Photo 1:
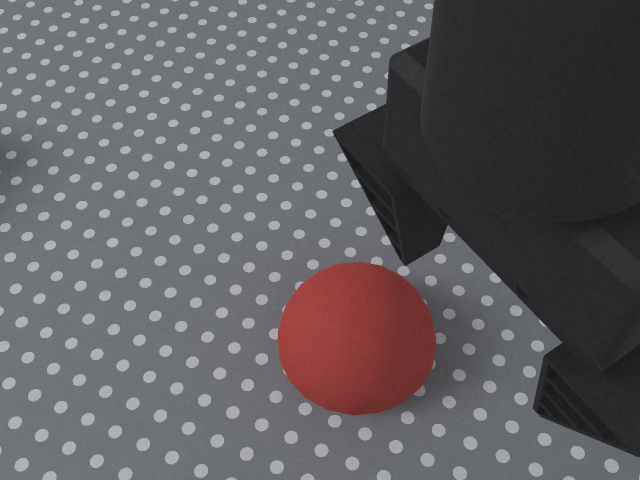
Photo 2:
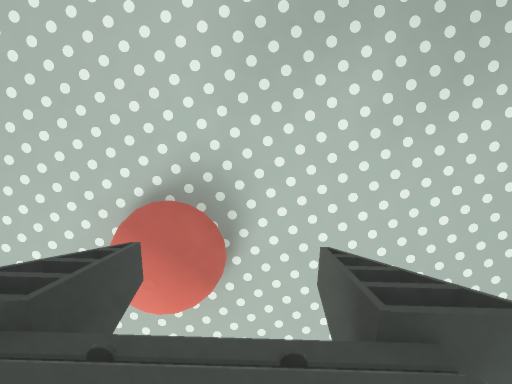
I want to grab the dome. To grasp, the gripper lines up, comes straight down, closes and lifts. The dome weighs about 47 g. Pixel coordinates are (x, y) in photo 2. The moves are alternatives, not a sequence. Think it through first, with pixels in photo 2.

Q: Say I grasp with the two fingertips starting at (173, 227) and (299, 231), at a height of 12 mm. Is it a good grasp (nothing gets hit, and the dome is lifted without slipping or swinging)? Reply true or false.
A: Way in: a finger hits the dome at (155, 256).
Answer: false

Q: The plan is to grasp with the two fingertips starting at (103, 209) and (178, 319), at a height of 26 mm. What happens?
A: Way in: clear.
The fingers overlap it by 7 mm from their tips.
They meet a corner or a slope.
That's too steep for friction to hold.
Answer: It slips out of the fingers as they lift.
